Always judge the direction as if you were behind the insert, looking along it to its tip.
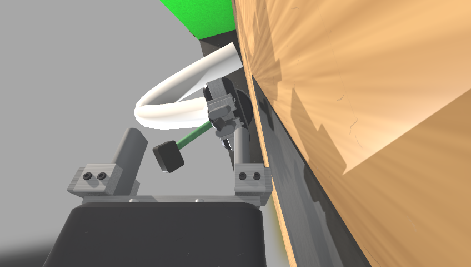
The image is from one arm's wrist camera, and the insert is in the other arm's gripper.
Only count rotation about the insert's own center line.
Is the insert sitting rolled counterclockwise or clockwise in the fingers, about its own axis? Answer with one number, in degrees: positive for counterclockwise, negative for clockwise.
-22
